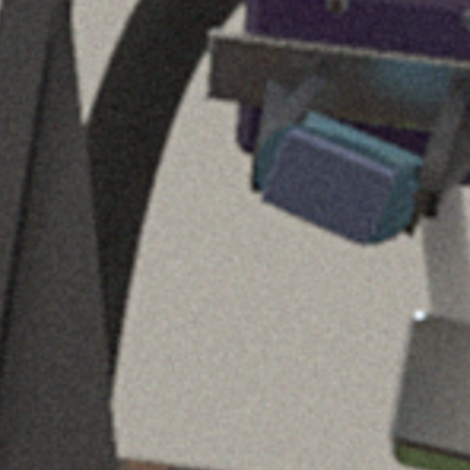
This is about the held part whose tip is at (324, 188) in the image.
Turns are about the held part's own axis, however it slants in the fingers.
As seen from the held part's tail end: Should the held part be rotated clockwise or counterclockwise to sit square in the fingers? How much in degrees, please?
15° clockwise
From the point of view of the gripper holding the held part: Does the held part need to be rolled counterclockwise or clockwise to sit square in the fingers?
Clockwise
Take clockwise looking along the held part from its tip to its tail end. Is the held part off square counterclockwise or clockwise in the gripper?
Clockwise
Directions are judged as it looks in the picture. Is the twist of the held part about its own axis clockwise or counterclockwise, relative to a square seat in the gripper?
Clockwise
